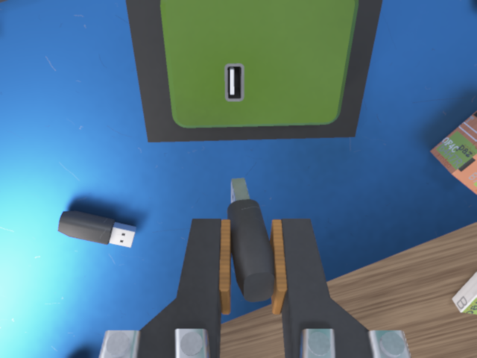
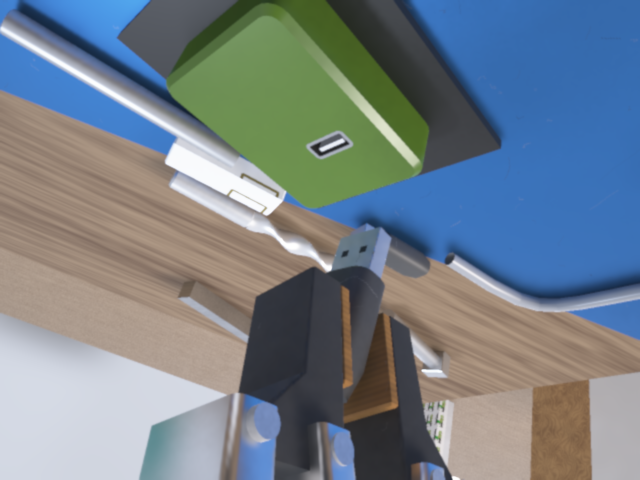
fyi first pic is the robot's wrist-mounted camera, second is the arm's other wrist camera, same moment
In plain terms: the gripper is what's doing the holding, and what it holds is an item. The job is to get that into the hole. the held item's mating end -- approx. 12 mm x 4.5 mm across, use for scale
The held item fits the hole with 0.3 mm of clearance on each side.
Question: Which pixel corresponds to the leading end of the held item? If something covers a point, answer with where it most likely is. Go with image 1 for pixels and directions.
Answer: [237, 192]
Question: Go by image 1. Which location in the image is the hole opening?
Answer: [234, 83]
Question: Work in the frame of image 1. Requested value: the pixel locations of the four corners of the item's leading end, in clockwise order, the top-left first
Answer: [230, 178], [244, 177], [244, 206], [231, 207]
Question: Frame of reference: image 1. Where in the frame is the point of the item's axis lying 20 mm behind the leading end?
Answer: [247, 235]
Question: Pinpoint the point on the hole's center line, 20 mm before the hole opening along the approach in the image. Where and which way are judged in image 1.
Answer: [237, 104]
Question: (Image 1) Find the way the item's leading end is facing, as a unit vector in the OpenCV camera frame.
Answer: [-0.14, -0.58, 0.80]
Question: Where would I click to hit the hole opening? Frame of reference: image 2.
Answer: [329, 145]
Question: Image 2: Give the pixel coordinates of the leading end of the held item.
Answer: [365, 237]
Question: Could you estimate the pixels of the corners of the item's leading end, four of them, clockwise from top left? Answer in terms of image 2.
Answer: [340, 237], [380, 226], [392, 237], [351, 248]
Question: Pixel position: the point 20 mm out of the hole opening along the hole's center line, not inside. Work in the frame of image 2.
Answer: [312, 197]
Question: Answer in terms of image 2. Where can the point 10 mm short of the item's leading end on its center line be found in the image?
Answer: [355, 272]
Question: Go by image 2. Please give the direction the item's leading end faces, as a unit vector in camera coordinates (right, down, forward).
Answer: [0.28, -0.78, 0.56]
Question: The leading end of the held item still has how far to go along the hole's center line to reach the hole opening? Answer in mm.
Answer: 38.6 mm
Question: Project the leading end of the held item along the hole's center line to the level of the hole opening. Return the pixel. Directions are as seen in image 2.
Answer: [393, 119]
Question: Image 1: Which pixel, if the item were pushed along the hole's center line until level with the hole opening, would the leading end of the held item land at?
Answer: [232, 137]
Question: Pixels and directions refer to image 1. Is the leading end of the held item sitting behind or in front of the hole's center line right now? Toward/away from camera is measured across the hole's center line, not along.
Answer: behind
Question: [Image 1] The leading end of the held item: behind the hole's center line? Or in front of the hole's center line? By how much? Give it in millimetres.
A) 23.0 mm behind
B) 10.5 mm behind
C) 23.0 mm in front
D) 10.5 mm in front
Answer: A
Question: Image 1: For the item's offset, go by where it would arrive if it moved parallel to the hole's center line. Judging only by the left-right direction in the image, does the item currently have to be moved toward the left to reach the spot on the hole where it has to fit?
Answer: No
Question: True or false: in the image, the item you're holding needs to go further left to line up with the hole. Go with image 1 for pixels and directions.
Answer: False
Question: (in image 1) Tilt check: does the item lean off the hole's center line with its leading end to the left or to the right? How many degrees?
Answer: 5° left
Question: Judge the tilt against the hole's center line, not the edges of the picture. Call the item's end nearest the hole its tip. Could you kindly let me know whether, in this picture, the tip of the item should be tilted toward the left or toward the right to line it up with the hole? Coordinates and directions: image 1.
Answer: The tip should be tilted toward the right.
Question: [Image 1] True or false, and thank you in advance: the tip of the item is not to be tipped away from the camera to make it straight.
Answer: False
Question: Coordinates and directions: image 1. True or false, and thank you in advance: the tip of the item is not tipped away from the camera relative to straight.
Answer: True
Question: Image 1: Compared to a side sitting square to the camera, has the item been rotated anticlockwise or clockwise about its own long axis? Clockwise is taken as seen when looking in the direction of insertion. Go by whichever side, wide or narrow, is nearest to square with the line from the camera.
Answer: clockwise
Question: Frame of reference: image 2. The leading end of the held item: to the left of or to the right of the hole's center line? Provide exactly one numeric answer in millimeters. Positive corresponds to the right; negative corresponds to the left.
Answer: 15.8
